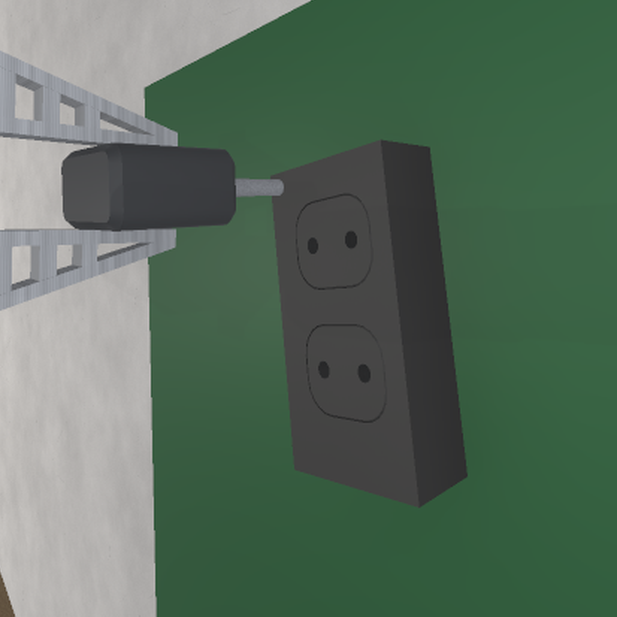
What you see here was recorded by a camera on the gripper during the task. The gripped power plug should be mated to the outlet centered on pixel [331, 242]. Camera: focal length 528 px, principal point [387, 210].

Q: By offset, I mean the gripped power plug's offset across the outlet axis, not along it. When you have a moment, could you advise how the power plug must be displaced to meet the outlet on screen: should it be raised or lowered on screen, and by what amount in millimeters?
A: Lowered, 16.5 mm
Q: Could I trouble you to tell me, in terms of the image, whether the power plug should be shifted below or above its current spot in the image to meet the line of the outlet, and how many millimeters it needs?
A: Below, 16.5 mm
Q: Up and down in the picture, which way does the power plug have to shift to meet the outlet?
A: Down
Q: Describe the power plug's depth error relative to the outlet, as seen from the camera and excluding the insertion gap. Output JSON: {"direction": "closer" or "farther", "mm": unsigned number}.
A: {"direction": "closer", "mm": 3.3}
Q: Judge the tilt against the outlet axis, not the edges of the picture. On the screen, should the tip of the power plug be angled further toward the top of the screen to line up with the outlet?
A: No
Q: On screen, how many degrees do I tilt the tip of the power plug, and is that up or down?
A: 2°, down
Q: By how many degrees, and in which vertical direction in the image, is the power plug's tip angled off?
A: 2° up
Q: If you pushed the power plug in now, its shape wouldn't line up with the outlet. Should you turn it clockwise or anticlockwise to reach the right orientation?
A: Turn it anticlockwise.
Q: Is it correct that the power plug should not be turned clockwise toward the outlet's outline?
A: Yes
